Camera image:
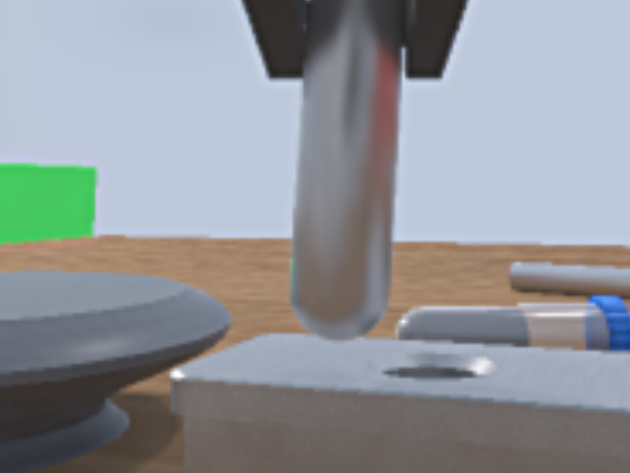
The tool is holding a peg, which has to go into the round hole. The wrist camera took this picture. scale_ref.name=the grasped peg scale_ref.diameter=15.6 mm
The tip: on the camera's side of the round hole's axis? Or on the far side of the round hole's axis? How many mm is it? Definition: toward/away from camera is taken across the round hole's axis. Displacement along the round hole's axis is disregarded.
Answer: Unclear from this view: somewhere between 11.0 mm to the camera's side and 0.0 mm. A closer look or another angle would help.

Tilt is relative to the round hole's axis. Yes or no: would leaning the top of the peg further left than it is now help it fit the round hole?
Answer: yes

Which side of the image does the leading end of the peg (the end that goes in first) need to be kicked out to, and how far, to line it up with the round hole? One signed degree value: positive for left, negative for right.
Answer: -3.6°

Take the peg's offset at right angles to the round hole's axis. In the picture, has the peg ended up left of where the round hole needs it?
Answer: Yes

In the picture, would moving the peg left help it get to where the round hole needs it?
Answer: No

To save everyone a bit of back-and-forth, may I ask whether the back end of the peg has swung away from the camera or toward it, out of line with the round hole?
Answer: Toward

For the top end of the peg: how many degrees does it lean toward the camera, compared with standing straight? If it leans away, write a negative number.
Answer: +4.4°

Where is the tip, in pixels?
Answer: (336, 339)

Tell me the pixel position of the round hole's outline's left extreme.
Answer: (378, 364)

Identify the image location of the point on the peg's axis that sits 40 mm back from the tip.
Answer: (352, 77)

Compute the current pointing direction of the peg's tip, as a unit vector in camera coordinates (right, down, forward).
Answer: [-0.06, 0.99, -0.09]

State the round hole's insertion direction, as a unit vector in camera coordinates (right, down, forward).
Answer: [0.00, 0.99, -0.17]

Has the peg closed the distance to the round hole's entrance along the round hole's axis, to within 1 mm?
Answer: No

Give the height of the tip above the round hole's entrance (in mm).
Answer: 5.0 mm

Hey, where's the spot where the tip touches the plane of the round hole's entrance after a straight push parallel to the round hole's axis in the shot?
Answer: (336, 373)

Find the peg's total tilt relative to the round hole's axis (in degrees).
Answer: 5.7°
